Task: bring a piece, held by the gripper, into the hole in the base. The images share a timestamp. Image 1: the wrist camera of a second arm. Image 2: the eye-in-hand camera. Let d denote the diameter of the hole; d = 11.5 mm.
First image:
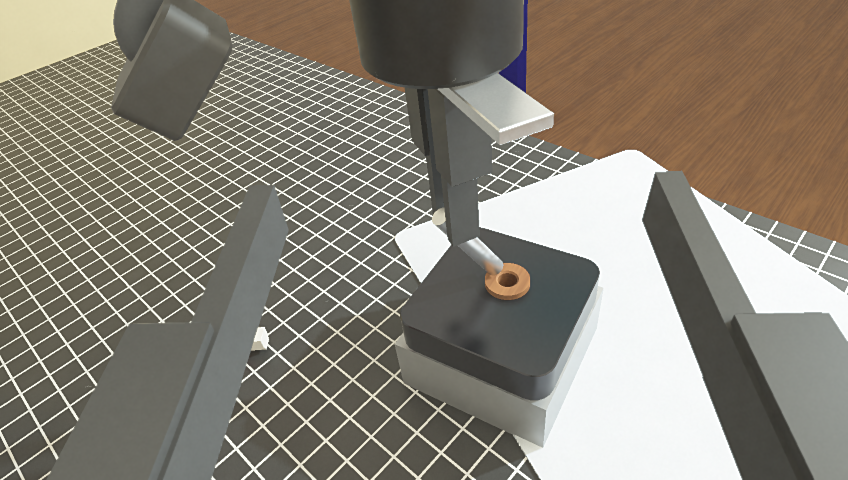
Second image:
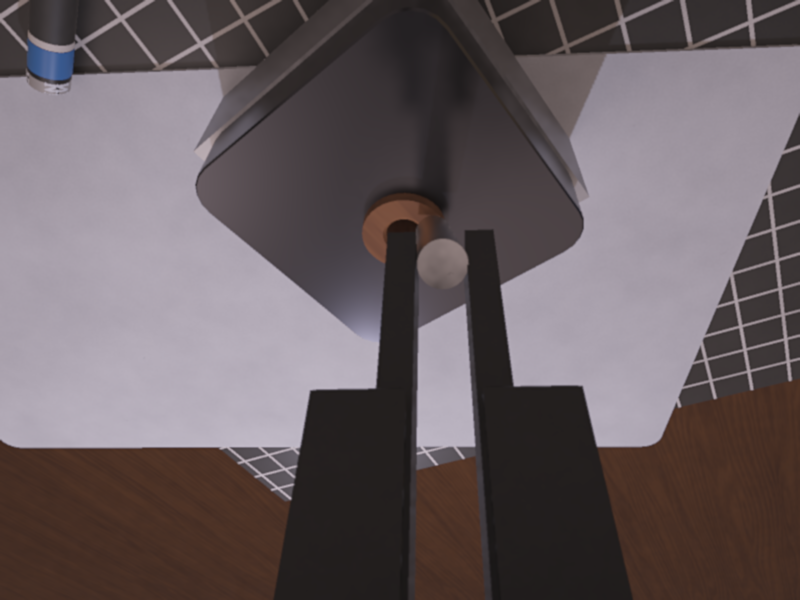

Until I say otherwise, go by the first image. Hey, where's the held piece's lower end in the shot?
[495, 267]
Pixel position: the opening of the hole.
[507, 278]
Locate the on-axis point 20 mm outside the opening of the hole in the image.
[507, 254]
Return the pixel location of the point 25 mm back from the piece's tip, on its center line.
[473, 247]
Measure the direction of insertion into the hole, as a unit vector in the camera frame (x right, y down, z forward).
[0.10, 0.74, 0.66]
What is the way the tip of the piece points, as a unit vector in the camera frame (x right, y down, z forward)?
[0.57, 0.48, 0.66]
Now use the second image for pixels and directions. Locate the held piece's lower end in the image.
[433, 232]
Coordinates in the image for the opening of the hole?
[404, 235]
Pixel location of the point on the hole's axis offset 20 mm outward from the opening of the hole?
[402, 277]
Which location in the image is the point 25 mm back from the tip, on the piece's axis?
[436, 243]
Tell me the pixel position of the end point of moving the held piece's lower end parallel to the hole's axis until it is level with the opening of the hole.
[433, 227]
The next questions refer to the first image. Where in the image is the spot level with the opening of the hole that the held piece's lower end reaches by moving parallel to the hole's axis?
[495, 270]
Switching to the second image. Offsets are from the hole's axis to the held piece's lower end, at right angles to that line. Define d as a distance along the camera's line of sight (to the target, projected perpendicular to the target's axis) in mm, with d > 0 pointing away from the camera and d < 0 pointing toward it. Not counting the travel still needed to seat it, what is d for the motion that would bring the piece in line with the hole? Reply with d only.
3
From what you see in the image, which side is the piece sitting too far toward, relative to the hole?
The right
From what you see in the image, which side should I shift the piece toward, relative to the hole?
The left
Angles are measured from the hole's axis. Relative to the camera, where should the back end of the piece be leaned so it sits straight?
Away from the camera
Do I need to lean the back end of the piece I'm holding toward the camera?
No.
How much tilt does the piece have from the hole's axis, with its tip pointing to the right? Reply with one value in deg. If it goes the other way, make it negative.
-1
